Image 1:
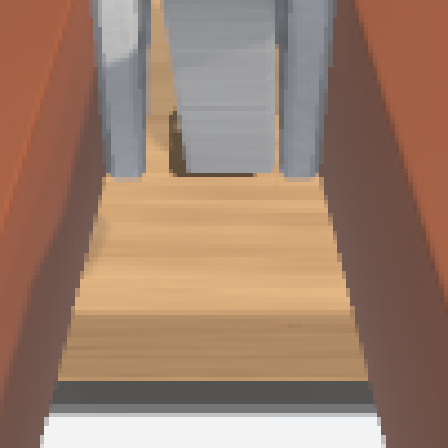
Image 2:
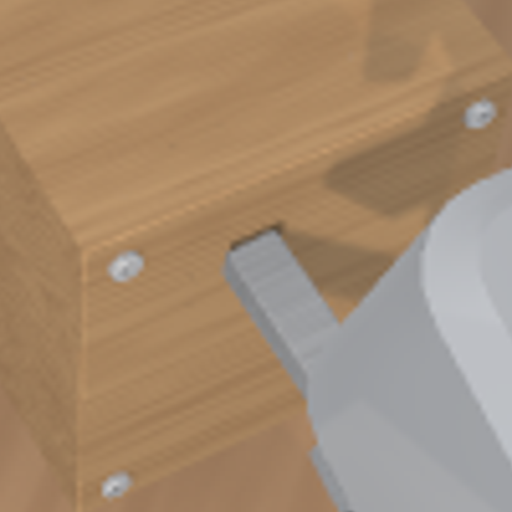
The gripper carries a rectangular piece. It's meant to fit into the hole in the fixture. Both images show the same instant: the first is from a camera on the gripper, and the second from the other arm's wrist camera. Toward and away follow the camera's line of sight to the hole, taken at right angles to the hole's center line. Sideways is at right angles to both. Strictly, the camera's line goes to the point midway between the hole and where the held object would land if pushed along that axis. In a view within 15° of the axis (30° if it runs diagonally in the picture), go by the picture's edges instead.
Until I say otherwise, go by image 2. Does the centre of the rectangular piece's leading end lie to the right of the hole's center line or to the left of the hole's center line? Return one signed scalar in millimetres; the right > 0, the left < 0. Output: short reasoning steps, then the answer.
Tip at [248, 251], hole at [255, 244]
Gap along the axis ≈ 0.5 mm
Pushed straight in, it lands at [246, 248]
Its miss has a component of 9.9 px to the left
Scale that way ≈ 7.93 px/mm
Offset = 9.9 / 7.93 = 1.2 mm
=> -1.2

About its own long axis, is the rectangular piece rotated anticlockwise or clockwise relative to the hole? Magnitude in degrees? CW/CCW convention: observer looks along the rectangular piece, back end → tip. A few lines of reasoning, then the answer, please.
Across its tip, its midline runs from [222, 263] to [273, 238]
Matched to the hole, that would run from [222, 263] to [273, 238]
So it's rolled about 0°
=> 0°

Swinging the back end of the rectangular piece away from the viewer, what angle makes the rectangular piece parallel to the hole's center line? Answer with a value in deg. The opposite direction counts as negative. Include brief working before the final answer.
If it were straight, the rectangular piece would be seen about 62° from end-on
It's seen about 67° from end-on
Its back end leans 67 - 62 = 5° away from the viewer, so its tip points toward the viewer
=> -5
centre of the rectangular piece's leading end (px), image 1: [230, 142]
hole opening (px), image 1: [213, 142]
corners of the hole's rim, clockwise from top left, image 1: [168, 108], [259, 108], [259, 176], [168, 176]
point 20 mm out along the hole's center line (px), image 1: [214, 83]
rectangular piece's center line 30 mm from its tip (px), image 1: [220, 10]
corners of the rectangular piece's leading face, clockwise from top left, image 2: [224, 251], [276, 227], [271, 250], [220, 274]
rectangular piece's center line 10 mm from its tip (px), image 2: [290, 313]
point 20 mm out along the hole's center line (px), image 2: [339, 365]
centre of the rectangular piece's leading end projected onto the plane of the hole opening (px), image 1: [230, 143]

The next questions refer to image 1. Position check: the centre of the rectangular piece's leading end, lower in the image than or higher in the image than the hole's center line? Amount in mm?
lower, 0.1 mm
